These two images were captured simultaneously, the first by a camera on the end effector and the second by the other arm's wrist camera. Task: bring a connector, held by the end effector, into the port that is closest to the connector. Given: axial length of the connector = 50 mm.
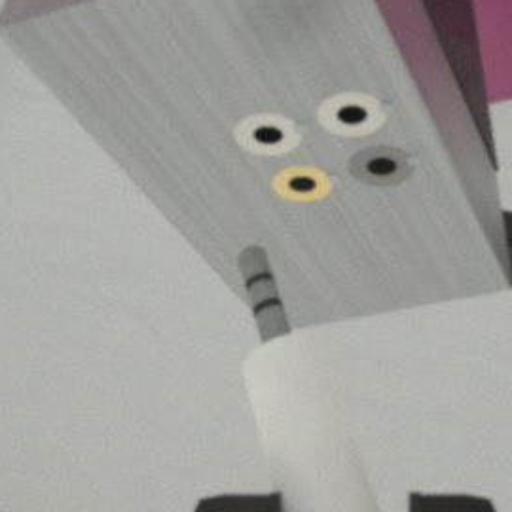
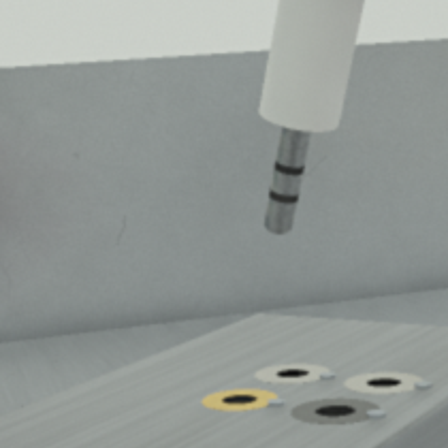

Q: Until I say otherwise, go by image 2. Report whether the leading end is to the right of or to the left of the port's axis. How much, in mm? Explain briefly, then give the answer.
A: Leading end at (277, 230), port at (292, 373)
Gap along the axis ≈ 17.7 mm
Pushed straight in, it lands at (284, 372)
Its miss has a component of 7.9 px to the left
Scale that way ≈ 8.15 px/mm
Offset = 7.9 / 8.15 = 1.0 mm
Answer: left, 1.0 mm
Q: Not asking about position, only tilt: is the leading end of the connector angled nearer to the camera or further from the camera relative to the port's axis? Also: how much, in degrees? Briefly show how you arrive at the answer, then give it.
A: If it were straight, the connector would be seen about 82° from end-on
It's seen about 68° from end-on
Its back end leans 82 - 68 = 14° nearer to the camera, so its leading end points further from the camera
Answer: further, 14°
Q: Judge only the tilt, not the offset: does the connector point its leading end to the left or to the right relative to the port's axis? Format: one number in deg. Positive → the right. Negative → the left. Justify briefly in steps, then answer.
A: Leading end at (277, 230)
20 mm back along its center line: (308, 66)
If it were straight, that would be at (268, 59)
The difference has a component of 39.5 px to the right
At about 8.81 px/mm, that's 39.5 / 8.81 = 4.5 mm
Its back end leans asin(4.5 / 20) = 13° that way, so its leading end points to the left
Answer: -13
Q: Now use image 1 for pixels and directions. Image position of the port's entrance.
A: (268, 134)
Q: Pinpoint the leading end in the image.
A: (250, 251)
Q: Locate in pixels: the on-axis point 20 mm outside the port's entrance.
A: (257, 267)
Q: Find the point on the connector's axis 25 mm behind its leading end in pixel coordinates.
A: (312, 454)
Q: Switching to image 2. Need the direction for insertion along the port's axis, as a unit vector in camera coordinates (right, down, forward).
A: [0.07, 0.97, 0.22]
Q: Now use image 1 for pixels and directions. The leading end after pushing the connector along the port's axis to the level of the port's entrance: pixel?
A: (260, 136)
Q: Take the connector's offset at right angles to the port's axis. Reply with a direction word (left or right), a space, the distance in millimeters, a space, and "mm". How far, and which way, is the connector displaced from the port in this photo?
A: left 1.0 mm
